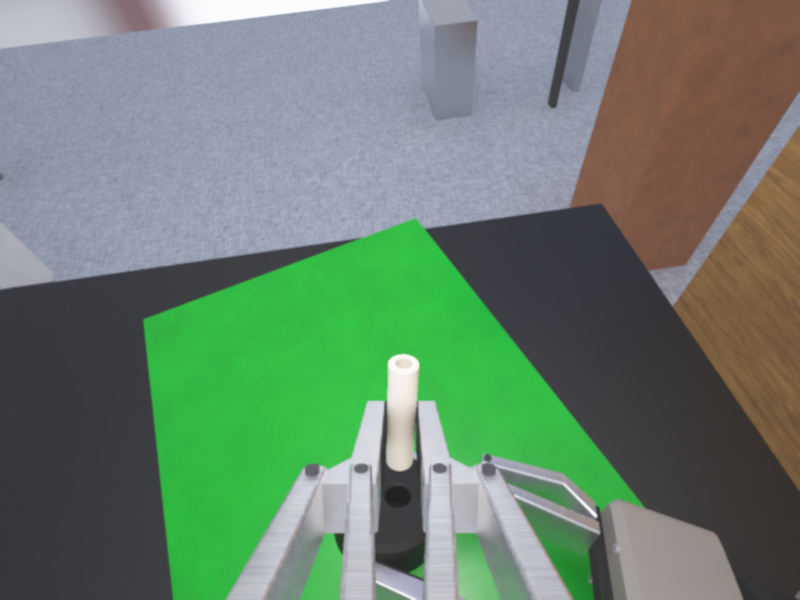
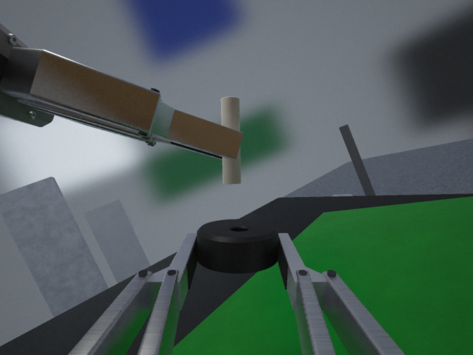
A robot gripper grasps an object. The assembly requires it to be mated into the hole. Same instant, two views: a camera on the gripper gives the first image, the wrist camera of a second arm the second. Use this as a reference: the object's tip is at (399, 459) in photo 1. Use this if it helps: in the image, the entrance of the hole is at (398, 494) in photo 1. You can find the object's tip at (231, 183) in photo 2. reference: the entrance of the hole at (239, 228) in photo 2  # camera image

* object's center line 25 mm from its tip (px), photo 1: (401, 419)
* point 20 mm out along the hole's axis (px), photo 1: (398, 467)
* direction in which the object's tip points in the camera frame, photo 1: [-0.03, 0.87, 0.50]
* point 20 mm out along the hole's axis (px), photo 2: (239, 199)
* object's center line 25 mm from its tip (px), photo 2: (231, 145)
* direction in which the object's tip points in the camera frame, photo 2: [0.02, 1.00, 0.08]
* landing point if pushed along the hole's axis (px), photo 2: (231, 229)
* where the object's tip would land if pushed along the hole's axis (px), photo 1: (398, 504)

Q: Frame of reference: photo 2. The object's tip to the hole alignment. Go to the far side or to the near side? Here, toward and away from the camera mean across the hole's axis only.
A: far side

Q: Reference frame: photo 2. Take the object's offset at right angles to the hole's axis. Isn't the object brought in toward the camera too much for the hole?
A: Yes

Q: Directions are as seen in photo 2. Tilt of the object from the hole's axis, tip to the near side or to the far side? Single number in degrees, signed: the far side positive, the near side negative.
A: +1.3

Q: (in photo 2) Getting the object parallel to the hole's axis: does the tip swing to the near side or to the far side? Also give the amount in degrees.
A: near side, 1.3 degrees

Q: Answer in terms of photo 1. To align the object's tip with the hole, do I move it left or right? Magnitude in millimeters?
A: left, 0.4 mm
